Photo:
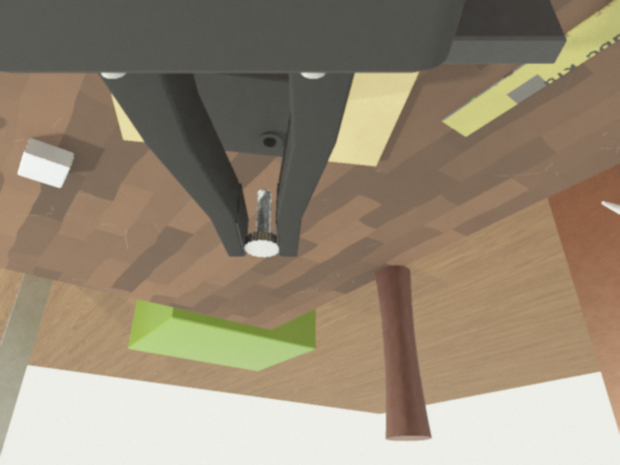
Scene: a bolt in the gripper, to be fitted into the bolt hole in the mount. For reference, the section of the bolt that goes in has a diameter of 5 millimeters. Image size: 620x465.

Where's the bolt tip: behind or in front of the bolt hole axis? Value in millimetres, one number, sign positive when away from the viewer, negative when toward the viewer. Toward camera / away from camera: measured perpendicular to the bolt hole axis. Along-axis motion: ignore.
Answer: +5.4
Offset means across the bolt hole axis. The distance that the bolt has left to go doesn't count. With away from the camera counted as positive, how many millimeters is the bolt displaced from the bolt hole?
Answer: 5.4 mm
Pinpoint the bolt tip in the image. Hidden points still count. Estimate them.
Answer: (264, 193)
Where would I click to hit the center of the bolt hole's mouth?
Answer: (270, 142)
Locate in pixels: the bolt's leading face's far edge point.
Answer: (264, 196)
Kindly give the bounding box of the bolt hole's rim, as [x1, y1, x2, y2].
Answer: [262, 137, 277, 147]
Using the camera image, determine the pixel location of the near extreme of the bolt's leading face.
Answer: (265, 189)
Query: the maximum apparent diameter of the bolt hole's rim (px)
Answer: 15 px
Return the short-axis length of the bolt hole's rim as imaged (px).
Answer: 10 px
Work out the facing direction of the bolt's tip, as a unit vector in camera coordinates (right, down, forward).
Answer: [-0.01, -0.86, 0.50]
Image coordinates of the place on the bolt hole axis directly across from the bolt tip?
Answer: (267, 184)
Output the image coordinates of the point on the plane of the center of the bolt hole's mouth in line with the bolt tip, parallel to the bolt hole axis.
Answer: (267, 151)
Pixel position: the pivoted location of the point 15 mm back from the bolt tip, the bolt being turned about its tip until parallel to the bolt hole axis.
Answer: (262, 228)
